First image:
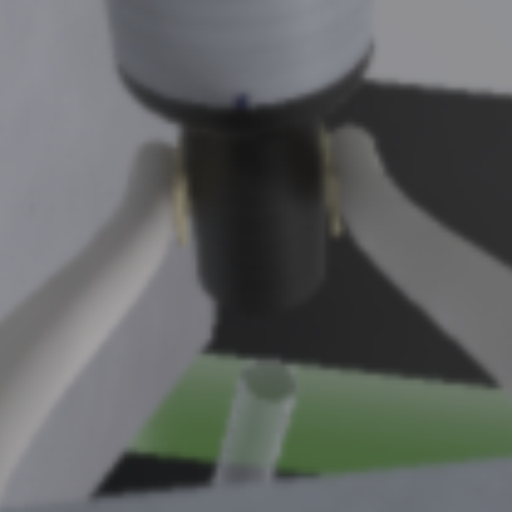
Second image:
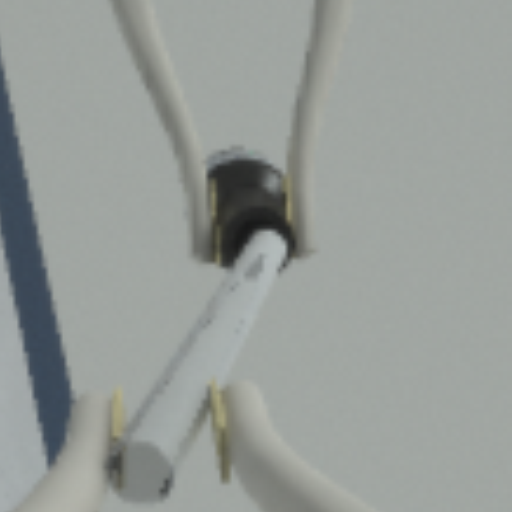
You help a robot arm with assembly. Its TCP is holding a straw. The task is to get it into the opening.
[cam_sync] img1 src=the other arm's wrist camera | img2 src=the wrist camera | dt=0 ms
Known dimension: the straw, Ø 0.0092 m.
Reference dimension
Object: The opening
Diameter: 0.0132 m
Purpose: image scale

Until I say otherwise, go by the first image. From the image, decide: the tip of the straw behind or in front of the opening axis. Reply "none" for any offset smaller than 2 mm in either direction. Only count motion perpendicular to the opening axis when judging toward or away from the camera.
in front
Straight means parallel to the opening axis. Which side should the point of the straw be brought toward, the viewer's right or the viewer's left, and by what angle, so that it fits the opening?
The viewer's left, 13.4°
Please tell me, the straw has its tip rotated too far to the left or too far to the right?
Too far to the right.
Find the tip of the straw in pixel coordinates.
(269, 380)
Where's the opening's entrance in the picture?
(262, 267)
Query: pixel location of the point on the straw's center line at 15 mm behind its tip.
(253, 439)
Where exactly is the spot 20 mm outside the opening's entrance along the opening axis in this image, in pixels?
(269, 357)
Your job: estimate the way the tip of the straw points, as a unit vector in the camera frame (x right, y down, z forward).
[0.22, -0.77, -0.60]
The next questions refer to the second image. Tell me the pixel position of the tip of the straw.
(266, 249)
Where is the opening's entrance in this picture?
(258, 243)
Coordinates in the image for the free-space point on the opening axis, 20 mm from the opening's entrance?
(267, 259)
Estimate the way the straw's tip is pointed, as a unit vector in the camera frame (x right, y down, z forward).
[0.12, -0.35, 0.93]
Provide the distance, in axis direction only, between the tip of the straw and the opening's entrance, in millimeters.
22.0
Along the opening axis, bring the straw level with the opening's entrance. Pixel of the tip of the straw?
(257, 231)
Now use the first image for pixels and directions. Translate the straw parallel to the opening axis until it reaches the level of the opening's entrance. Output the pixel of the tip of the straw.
(262, 281)
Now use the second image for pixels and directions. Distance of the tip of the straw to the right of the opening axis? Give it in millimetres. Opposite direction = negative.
-0.3
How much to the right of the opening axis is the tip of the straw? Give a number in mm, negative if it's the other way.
-0.3
